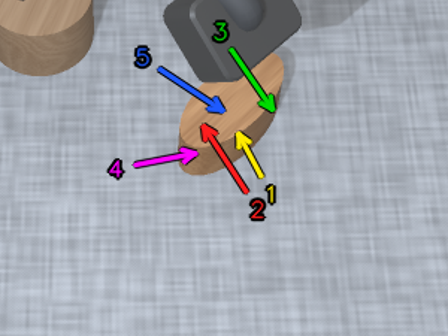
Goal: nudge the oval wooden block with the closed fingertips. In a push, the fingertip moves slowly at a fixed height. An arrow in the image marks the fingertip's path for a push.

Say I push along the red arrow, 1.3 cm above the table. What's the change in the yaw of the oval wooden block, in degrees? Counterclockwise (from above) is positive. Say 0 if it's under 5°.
-18

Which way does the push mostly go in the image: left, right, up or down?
up
